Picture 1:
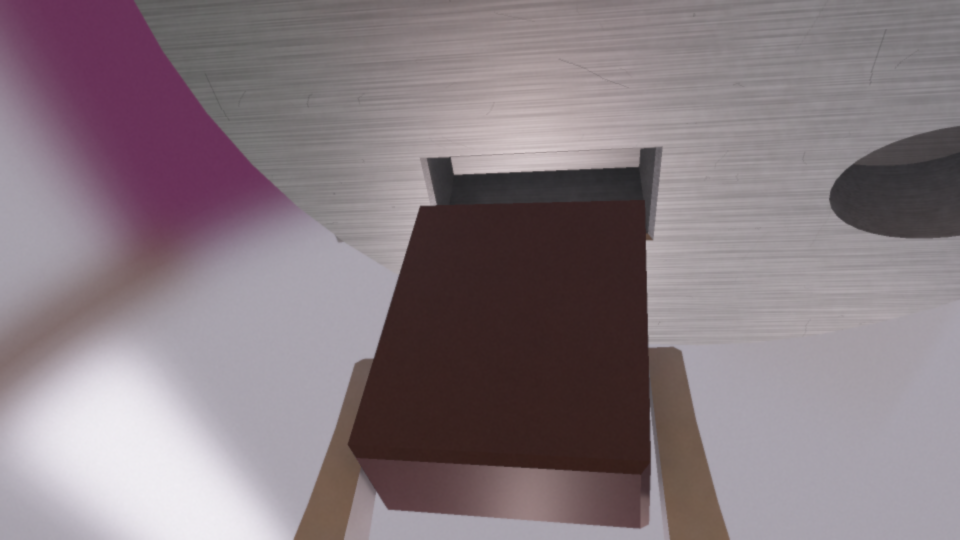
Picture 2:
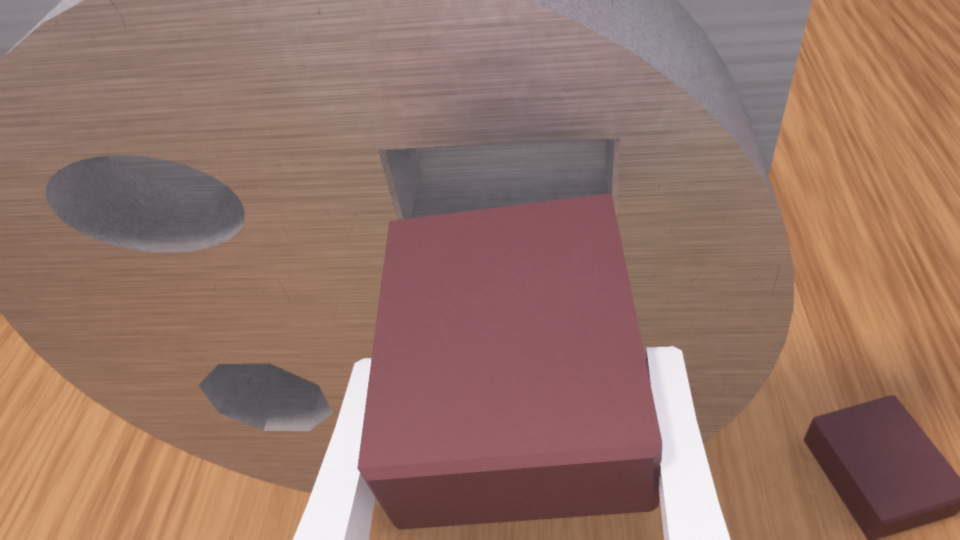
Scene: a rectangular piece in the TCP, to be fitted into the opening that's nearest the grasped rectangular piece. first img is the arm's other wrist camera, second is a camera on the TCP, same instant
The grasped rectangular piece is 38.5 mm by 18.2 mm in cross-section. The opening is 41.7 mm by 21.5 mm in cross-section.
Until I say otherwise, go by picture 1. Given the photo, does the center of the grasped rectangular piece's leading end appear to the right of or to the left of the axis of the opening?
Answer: Left

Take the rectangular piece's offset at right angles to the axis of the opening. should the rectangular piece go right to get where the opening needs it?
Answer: yes

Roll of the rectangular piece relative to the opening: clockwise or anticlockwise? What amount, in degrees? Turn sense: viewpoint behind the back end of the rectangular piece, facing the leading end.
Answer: 3 degrees anticlockwise

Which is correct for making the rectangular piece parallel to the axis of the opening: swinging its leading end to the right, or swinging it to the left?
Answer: Left

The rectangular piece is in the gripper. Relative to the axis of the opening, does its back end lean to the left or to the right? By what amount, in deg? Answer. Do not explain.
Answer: 4 degrees left

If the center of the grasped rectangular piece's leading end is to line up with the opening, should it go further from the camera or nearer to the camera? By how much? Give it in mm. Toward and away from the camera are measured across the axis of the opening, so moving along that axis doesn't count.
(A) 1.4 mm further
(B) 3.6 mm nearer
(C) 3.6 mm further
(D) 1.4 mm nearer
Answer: A

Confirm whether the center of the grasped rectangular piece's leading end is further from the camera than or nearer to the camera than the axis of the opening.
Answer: Nearer

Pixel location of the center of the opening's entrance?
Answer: (541, 200)

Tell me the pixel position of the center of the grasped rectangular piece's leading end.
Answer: (534, 236)

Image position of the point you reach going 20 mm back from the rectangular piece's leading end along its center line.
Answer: (523, 323)

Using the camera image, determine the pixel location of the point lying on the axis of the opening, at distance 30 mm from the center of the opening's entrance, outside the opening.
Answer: (539, 323)

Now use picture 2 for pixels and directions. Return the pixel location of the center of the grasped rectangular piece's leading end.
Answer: (505, 239)

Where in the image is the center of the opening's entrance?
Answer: (502, 193)

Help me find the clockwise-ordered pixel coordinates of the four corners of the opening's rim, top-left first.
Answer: (384, 153), (614, 142), (611, 230), (406, 236)

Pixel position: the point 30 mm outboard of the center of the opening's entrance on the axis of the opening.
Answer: (492, 315)

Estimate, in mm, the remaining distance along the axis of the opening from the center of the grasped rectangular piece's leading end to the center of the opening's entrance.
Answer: 11.1 mm

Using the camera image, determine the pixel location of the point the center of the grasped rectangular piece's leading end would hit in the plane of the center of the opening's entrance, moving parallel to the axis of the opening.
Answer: (508, 199)

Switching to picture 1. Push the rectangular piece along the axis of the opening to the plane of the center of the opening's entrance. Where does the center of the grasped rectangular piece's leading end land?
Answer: (535, 195)

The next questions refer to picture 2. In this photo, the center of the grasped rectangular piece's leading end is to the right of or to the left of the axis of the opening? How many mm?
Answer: 1.2 mm right

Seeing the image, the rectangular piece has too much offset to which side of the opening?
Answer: The right

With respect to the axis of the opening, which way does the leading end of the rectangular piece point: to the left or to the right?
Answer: Left

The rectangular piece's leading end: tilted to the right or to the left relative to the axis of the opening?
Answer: Left
